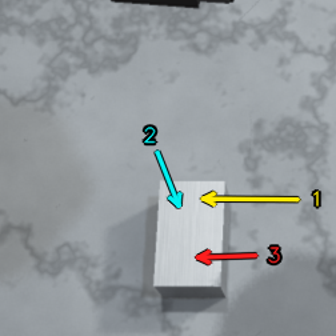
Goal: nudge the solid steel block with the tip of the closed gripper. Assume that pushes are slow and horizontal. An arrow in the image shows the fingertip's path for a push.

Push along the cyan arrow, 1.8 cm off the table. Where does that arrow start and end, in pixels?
From (157, 152) to (178, 205)

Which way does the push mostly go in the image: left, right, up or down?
down

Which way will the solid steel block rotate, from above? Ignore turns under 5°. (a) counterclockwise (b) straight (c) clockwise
b
